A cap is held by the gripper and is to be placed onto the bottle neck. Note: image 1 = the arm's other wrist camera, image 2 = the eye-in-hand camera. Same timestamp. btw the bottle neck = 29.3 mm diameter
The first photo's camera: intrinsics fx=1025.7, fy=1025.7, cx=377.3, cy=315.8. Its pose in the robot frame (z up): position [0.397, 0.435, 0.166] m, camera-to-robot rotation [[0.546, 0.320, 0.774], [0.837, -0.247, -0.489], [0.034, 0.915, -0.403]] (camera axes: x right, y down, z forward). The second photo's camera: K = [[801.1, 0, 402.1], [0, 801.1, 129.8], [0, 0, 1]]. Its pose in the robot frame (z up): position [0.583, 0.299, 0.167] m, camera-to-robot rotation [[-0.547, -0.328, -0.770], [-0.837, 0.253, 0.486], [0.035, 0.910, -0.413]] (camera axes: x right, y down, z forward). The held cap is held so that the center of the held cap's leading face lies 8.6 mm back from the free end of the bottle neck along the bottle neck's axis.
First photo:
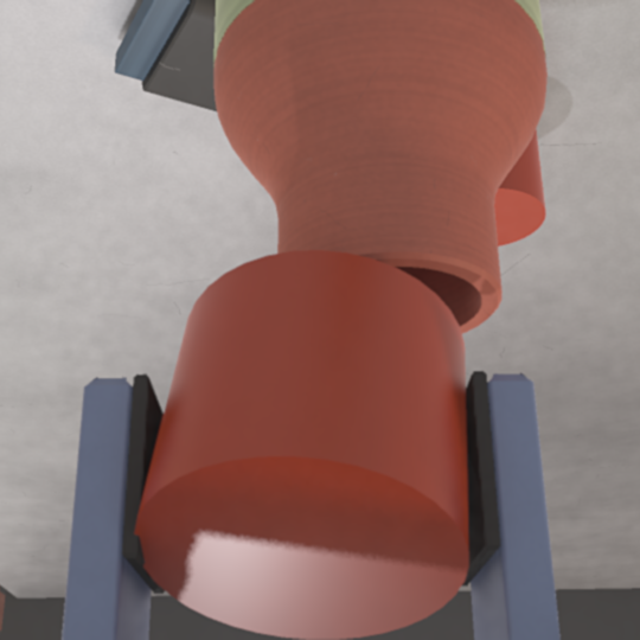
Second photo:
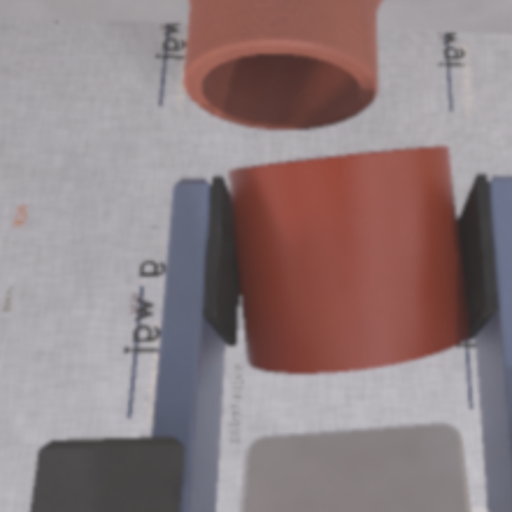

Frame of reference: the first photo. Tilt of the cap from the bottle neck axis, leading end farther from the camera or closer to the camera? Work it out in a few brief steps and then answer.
If it were straight, the cap would be seen about 68° from end-on
It's seen about 47° from end-on
Its back end leans 68 - 47 = 21° closer to the camera, so its leading end points farther from the camera
So: farther

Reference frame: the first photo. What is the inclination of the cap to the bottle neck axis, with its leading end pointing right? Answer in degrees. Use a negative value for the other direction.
5

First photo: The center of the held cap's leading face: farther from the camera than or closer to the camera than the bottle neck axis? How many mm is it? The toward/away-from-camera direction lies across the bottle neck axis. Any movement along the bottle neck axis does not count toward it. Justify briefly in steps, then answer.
The first photo: leading end at (325, 353), bottle neck at (389, 307)
The second photo: leading end at (339, 158), bottle neck at (282, 92)
Let g be the gap along the axis, d the offset away from the first photo's camera, and s the offset to the right in the first photo
s ≈ -8.3 mm
In the first photo it looks 5.3 mm out along the axis: 0.91 g + 0.41 d + 0.01 s = 5.3
In the second photo it looks 9.8 mm out along the axis: 0.89 g - 0.45 d + 0.07 s = 9.8
Solving: g = 8.6 mm, d = -6.0 mm
So: closer, 6.0 mm
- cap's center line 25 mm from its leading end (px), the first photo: (305, 529)
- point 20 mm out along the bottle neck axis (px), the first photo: (396, 456)
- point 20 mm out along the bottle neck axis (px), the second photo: (278, 218)
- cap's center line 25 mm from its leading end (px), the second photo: (357, 320)
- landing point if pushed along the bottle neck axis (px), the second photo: (339, 108)
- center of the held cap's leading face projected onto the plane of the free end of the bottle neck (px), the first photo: (324, 290)
